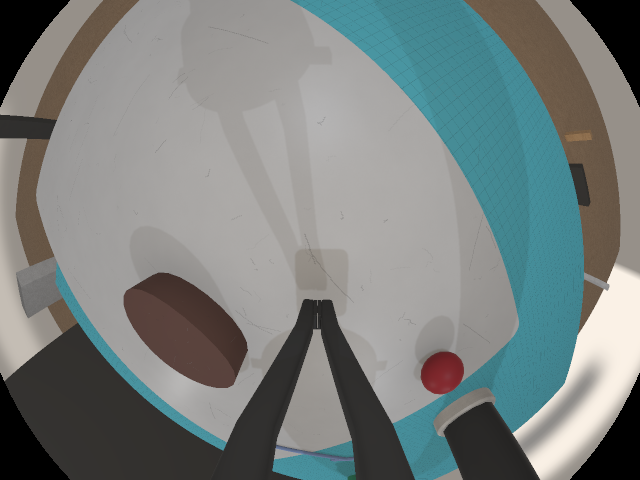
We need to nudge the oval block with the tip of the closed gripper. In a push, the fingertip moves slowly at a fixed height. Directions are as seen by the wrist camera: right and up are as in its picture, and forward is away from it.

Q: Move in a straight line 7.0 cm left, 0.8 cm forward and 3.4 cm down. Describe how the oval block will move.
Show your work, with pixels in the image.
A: The push goes from [317, 306] to [222, 341].
In the image, it goes mostly left.
The center of mass is at [183, 331]. Projected to the push's height, it's at [187, 326].
The push's line passes below the center of mass.
Pushing left, below the center of mass, turns it clockwise.
Answer: It slides, and turns clockwise by about 15° (seen from above).

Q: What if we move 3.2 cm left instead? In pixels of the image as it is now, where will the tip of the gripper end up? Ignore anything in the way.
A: [266, 304]
